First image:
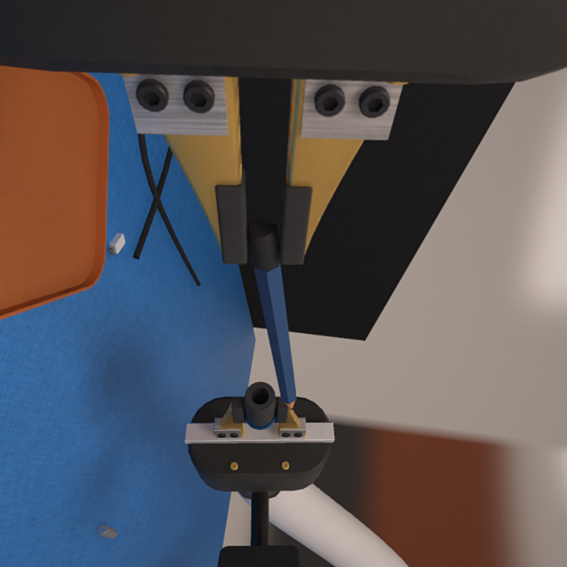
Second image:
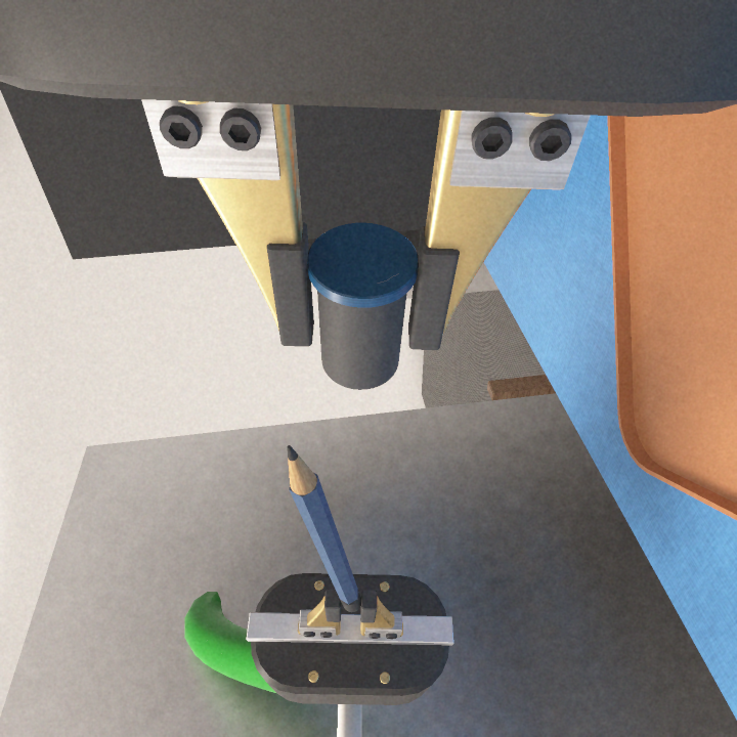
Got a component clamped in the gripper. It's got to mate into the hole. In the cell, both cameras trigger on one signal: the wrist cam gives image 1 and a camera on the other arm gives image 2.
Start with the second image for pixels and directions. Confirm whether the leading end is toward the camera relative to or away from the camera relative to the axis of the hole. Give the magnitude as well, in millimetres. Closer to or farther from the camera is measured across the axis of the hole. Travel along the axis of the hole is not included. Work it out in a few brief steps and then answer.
The second image: leading end at (288, 446), hole at (360, 359)
The first image: leading end at (291, 409), hole at (260, 395)
Let g be the gap along the axis, d the offset away from the second image's camera, and s the offset to the right in the second image
s ≈ -17.3 mm
In the second image it looks 20.6 mm out along the axis: 0.62 g - 0.78 d - 0.09 s = 20.6
In the first image it looks -6.9 mm out along the axis: 0.35 g + 0.93 d + 0.12 s = -6.9
Solving: g = 16.4 mm, d = -11.4 mm
=> toward, 11.4 mm
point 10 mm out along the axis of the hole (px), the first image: (260, 389)
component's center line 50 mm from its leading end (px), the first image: (284, 368)
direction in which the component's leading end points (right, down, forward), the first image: [0.07, 0.58, 0.81]
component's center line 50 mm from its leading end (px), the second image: (321, 527)
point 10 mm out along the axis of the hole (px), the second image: (359, 385)
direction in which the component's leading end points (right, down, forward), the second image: [-0.09, -0.60, -0.80]
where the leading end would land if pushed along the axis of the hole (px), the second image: (282, 407)
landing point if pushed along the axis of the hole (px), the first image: (289, 419)

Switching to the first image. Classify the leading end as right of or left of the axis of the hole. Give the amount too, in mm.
right, 17.0 mm

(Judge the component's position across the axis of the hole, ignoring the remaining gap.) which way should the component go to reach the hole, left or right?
left
